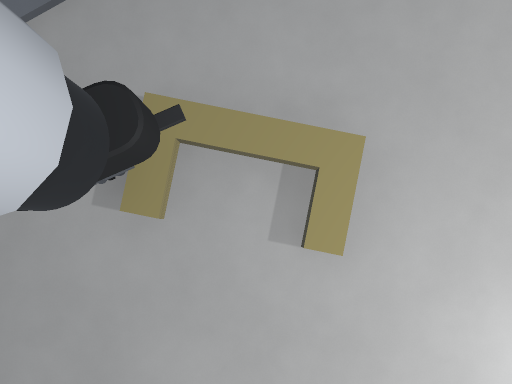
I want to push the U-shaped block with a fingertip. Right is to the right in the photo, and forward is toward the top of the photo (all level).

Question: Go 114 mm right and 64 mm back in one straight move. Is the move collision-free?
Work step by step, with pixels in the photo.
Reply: Path of the gripper's tip: (107, 167) to (276, 262)
Height above the table: 8 mm to 8 mm
After 6 mm, a finger hits the U-shaped block at (128, 173).
Answer: No
